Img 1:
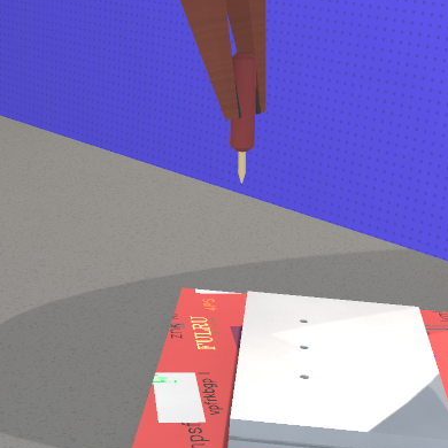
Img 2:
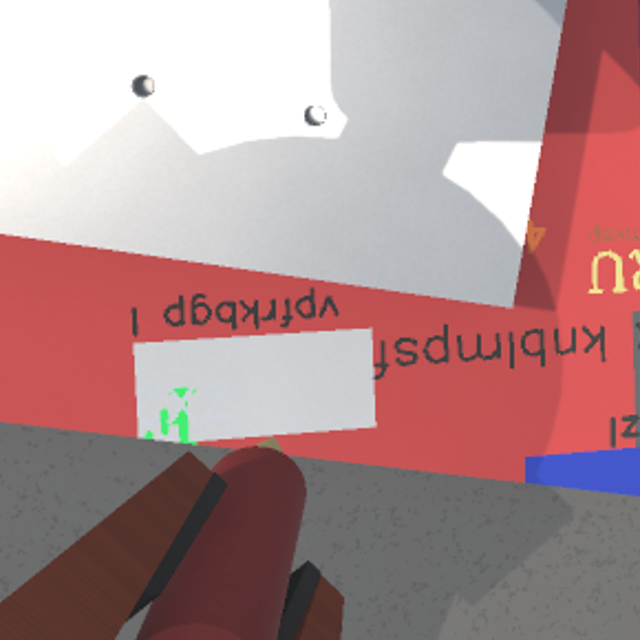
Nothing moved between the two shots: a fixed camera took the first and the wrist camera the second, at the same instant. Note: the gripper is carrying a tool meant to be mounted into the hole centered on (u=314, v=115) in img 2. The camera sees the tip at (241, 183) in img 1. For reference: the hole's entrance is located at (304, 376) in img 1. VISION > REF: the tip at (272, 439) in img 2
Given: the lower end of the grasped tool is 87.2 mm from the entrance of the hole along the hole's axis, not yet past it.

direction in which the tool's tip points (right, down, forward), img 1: [-0.01, 0.95, 0.30]
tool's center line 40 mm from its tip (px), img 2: (215, 616)
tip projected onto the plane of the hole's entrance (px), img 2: (321, 301)
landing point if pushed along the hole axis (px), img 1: (226, 376)

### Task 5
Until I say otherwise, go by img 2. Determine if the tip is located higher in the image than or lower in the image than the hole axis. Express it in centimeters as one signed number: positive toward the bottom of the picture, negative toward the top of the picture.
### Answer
3.4

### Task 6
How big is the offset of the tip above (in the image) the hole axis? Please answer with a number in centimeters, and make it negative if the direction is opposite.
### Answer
-3.4

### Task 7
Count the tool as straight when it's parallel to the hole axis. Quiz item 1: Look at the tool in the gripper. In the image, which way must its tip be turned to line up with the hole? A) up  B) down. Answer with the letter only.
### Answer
B

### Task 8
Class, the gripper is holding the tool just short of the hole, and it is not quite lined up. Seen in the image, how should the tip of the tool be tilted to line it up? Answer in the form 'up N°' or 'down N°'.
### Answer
down 3.3°

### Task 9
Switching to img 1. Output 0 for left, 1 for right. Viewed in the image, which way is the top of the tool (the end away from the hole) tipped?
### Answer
0

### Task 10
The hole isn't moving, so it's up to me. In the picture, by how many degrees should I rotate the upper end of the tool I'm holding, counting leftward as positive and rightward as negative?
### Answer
-3.4°
